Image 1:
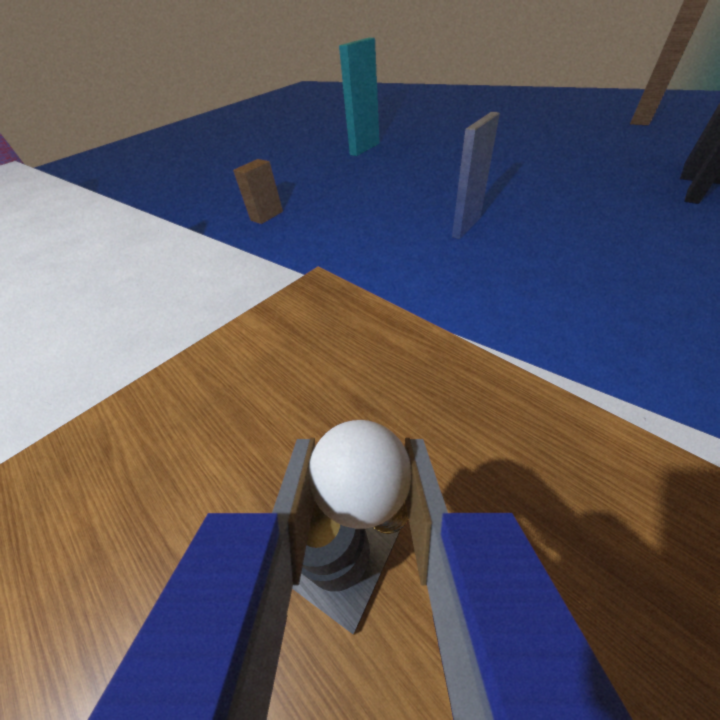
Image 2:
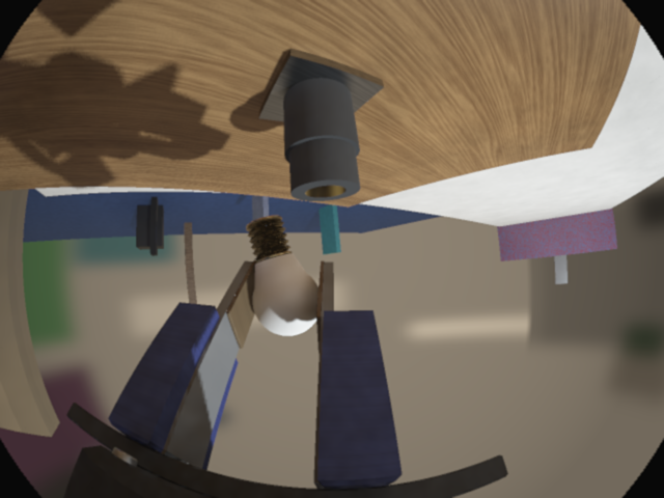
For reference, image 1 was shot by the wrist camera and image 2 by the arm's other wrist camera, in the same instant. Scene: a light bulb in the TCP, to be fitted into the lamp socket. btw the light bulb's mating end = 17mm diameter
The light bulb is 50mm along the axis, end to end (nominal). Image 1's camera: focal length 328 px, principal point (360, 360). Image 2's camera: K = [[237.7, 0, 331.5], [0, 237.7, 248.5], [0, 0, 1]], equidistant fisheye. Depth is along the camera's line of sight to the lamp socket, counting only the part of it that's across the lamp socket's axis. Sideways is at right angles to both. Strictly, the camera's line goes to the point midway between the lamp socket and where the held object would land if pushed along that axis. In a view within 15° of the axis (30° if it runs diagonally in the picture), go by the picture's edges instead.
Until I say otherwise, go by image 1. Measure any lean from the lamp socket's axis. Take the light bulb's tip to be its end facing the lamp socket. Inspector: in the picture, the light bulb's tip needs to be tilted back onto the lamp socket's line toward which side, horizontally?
Left
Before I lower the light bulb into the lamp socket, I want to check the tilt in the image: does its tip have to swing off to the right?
No
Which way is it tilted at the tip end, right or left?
right
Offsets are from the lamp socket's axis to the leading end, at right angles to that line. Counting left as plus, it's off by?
-26.4 mm
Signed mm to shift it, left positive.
26.4 mm
